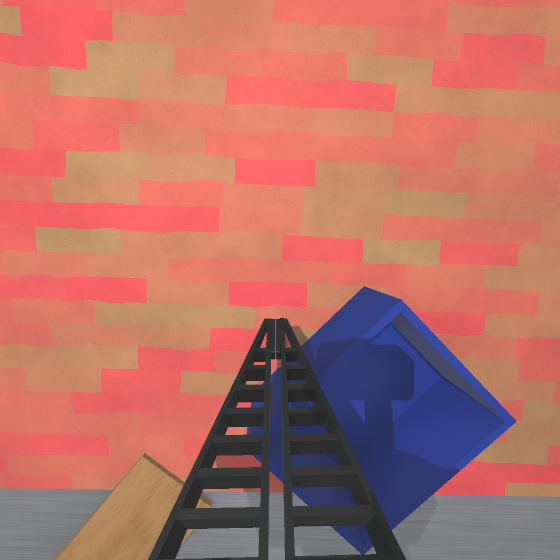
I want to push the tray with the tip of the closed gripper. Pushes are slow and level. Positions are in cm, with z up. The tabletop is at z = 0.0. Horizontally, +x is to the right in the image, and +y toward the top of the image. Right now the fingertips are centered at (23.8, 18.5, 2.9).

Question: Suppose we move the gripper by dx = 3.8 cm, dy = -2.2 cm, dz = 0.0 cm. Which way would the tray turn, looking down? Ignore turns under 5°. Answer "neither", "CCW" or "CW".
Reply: CW

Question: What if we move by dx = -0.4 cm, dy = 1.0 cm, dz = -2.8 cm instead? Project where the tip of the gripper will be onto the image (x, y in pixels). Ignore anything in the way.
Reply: (269, 295)
